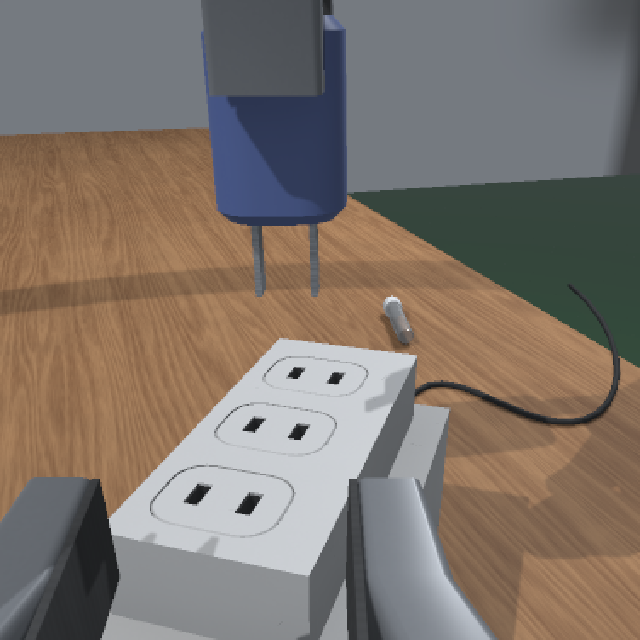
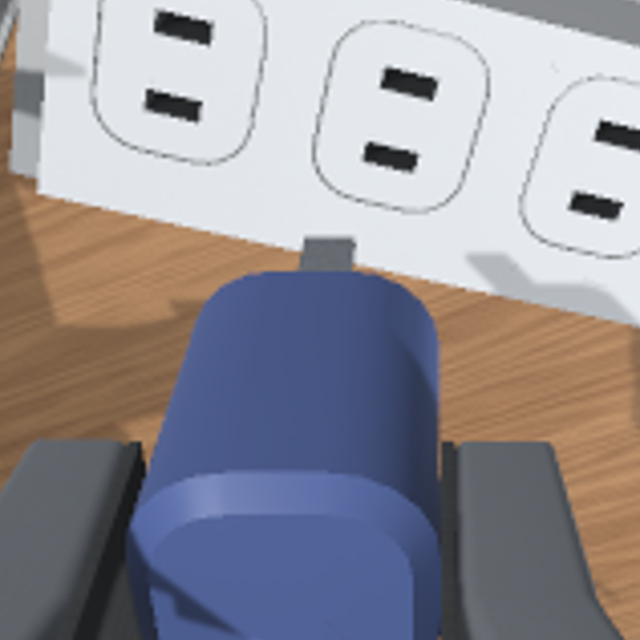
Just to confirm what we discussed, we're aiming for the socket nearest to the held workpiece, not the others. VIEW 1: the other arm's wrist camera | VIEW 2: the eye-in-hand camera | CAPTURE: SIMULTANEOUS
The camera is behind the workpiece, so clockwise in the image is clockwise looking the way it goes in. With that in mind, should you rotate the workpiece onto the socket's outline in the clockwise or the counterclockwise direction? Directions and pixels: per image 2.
Rotate it in the clockwise direction.
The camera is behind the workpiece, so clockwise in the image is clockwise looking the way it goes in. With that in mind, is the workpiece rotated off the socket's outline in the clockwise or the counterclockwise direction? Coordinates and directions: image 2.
It's rotated off in the counterclockwise direction.
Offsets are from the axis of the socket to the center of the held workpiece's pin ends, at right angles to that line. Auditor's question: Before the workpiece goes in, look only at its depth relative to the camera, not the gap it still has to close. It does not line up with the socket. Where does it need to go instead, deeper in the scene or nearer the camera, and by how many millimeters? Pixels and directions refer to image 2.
Nearer the camera, 6 mm
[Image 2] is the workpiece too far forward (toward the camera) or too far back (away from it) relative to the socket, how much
too far back, 6 mm
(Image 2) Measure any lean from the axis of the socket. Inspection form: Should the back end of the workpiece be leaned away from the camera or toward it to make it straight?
The back end should be leaned 1.8° away from the camera.
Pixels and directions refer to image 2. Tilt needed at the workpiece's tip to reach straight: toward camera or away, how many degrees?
Toward, 1.8°
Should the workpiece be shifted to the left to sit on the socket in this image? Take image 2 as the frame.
No
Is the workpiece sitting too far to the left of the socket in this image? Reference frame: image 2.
Yes
